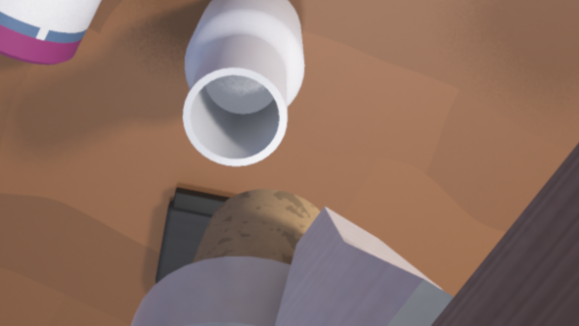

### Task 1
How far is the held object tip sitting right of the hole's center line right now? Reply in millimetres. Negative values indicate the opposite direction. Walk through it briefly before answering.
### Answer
Leading end at [270, 244], hole at [234, 117]
Gap along the axis ≈ 74.9 mm
Pushed straight in, it lands at [275, 92]
Its miss has a component of 38.0 px right
Scale that way ≈ 3.85 px/mm
Offset = 38.0 / 3.85 = 9.9 mm
Final answer: 9.9
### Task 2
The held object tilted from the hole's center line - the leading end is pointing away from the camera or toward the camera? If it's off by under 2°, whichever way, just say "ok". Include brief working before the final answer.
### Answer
Leading end at [270, 244]
10 mm back along its center line: [263, 287]
If it were straight, that would be at [269, 280]
The difference has a component of 8.3 px away from the camera
At about 6.04 px/mm, that's 8.3 / 6.04 = 1.4 mm
Its rear end leans asin(1.4 / 10) = 8° that way, so its leading end points toward the camera
Final answer: toward
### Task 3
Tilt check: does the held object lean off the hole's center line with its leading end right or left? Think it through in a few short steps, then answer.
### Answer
Leading end at [270, 244]
10 mm back along its center line: [263, 287]
If it were straight, that would be at [269, 280]
The difference has a component of 5.0 px left
At about 6.87 px/mm, that's 5.0 / 6.87 = 0.7 mm
Its rear end leans asin(0.7 / 10) = 4° that way, so its leading end points right
Final answer: right
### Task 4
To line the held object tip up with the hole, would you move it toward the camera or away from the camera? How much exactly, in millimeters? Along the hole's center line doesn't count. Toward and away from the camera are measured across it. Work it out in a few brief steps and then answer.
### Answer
Leading end at [270, 244], hole at [234, 117]
Gap along the axis ≈ 74.9 mm
Pushed straight in, it lands at [275, 92]
Its miss has a component of 29.9 px toward the camera
Scale that way ≈ 3.64 px/mm
Offset = 29.9 / 3.64 = 8.2 mm
Final answer: away, 8.2 mm
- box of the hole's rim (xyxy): [190, 75, 279, 158]
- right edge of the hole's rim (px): [279, 122]
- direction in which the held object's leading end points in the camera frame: [0.15, -0.38, 0.91]
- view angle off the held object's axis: 38°
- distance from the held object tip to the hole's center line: 12.8 mm
